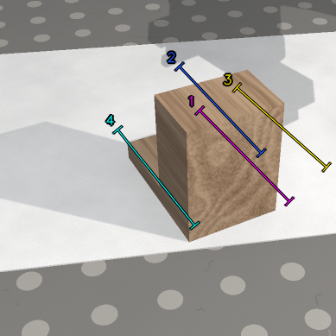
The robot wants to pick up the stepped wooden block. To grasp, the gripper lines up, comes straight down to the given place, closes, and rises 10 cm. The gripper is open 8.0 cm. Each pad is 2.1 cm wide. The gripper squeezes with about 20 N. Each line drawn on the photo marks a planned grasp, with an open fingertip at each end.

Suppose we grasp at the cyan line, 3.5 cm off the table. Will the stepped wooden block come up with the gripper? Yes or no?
Yes
